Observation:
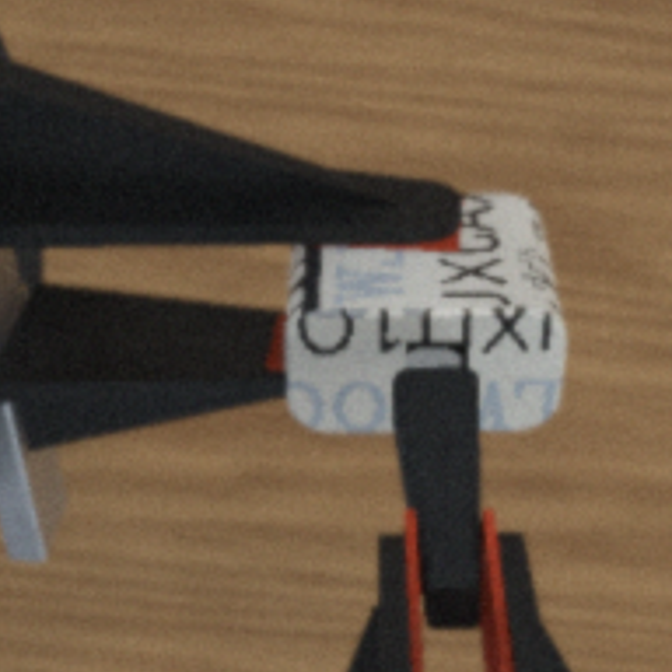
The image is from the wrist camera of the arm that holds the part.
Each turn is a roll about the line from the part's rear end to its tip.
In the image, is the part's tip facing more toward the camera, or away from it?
Away
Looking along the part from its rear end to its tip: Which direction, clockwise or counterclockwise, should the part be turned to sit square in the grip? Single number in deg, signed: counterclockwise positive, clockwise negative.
0
